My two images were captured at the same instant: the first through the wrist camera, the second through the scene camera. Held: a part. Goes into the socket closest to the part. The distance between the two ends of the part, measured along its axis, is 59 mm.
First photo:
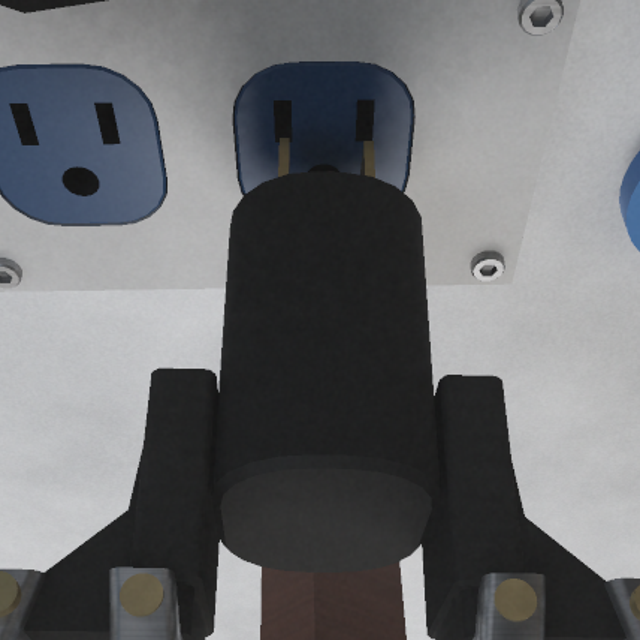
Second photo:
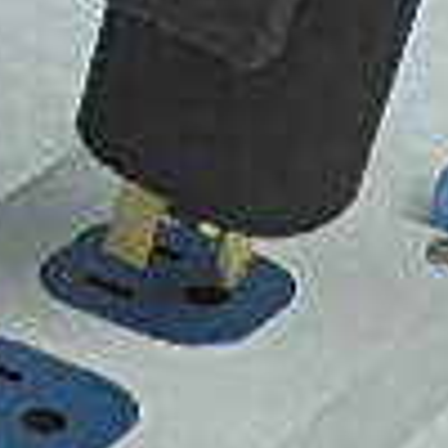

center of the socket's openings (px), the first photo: (323, 149)
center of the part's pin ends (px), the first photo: (324, 176)
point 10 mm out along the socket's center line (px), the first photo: (325, 189)
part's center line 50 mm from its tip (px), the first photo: (324, 461)
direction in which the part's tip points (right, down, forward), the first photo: [0.00, -0.87, 0.50]
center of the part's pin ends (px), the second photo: (185, 258)
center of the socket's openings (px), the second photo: (167, 280)
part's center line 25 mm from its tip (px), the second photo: (232, 98)
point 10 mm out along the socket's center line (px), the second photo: (177, 214)
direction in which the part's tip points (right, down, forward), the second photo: [-0.10, 0.73, 0.67]
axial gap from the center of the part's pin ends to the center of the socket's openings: 4 mm
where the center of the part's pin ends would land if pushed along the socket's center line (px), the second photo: (181, 286)
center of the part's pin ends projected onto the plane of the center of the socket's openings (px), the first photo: (323, 160)
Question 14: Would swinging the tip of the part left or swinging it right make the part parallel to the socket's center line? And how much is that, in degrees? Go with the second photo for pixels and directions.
right, 6°
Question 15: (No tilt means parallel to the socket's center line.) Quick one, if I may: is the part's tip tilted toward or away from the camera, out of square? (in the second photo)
Away
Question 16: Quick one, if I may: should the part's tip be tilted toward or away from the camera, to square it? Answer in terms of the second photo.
Toward
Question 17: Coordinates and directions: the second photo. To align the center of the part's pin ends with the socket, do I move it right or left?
left
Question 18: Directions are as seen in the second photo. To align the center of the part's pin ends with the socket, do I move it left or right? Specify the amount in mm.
left, 2 mm
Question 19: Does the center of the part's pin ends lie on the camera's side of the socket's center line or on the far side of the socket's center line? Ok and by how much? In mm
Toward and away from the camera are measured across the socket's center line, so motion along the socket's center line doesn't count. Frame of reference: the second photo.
camera's side, 1 mm
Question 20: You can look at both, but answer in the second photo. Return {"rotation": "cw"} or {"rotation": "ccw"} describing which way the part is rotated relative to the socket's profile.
{"rotation": "cw"}
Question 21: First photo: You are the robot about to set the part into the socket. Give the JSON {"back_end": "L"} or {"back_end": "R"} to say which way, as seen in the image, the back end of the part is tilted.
{"back_end": "L"}
